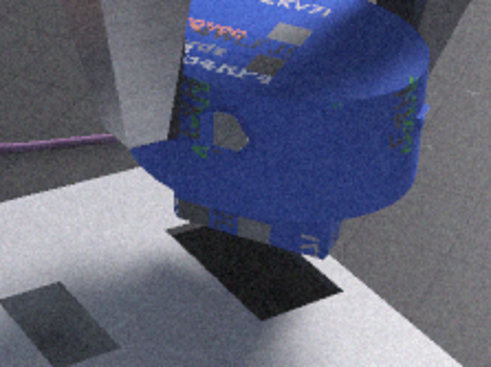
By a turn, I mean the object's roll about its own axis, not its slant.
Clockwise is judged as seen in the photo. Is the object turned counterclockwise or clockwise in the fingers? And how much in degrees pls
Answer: counterclockwise, 32°
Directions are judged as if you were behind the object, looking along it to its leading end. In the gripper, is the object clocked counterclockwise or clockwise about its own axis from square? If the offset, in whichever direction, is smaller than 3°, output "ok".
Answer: counterclockwise
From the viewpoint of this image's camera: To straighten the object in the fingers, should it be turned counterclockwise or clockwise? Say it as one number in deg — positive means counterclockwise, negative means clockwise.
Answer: -32
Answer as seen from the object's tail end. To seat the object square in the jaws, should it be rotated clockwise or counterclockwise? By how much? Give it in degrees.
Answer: clockwise, 32°
